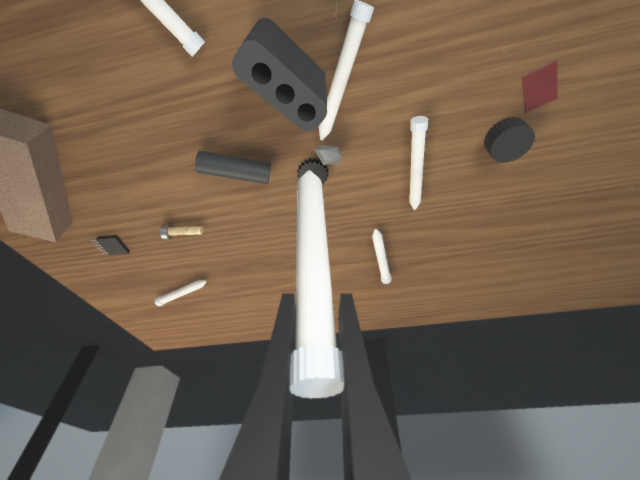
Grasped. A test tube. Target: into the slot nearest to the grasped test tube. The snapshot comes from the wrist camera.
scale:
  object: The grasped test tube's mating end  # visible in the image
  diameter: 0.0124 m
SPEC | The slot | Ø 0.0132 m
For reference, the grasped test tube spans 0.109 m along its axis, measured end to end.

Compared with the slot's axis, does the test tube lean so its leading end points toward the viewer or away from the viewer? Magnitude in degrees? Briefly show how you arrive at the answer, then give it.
If it were straight, the test tube would be seen about 33° from end-on
It's seen about 32° from end-on
Its back end leans 33 - 32 = 1° toward the viewer, so its leading end points away from the viewer
Final answer: Away, 1°
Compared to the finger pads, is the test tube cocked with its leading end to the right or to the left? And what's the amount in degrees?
Left, 3°
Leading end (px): (309, 173)
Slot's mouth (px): (306, 112)
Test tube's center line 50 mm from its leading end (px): (311, 238)
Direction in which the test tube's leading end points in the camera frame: [-0.05, -0.70, 0.71]
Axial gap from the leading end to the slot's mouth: 77.7 mm
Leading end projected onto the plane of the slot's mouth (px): (311, 111)
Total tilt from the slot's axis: 3°
